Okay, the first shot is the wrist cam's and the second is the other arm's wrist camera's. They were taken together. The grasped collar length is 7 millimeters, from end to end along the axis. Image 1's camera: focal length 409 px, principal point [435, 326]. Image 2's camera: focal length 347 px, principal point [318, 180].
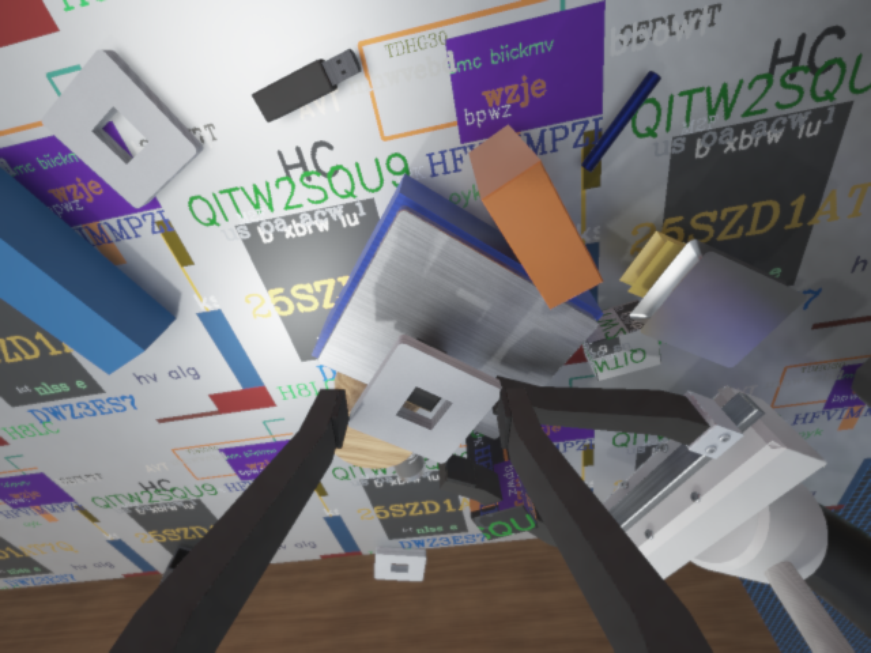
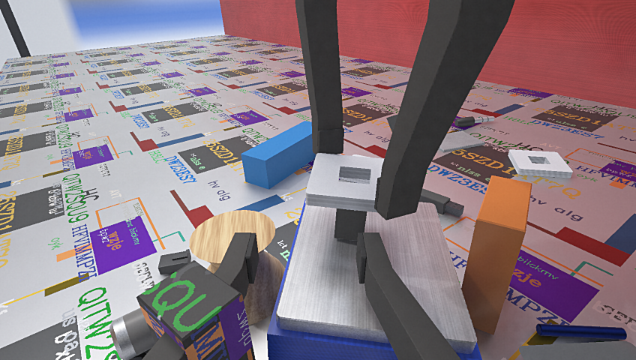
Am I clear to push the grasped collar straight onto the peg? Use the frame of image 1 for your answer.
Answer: Yes. It's lined up and straight, so slide it straight on.
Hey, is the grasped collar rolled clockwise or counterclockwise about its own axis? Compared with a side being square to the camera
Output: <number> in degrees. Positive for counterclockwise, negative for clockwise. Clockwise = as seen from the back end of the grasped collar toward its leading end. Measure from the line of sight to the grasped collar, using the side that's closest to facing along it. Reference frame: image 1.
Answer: -30.7
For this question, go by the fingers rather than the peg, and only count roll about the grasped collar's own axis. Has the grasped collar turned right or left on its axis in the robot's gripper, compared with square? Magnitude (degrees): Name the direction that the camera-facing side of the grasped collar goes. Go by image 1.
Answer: 31.0° right
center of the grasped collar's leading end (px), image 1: [423, 397]
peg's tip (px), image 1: [424, 395]
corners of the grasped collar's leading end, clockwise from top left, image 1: [401, 332], [502, 380], [442, 452], [348, 414]
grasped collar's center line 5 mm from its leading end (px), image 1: [424, 406]
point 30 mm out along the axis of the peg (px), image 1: [425, 453]
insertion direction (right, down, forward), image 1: [-0.03, -0.50, 0.87]
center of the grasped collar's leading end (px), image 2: [353, 186]
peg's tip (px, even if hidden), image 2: [353, 189]
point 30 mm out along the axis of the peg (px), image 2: [359, 134]
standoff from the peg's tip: 1.6 mm
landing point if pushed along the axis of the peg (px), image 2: [353, 188]
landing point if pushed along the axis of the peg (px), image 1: [423, 395]
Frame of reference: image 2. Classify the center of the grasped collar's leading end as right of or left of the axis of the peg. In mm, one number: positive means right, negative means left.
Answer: 0.0
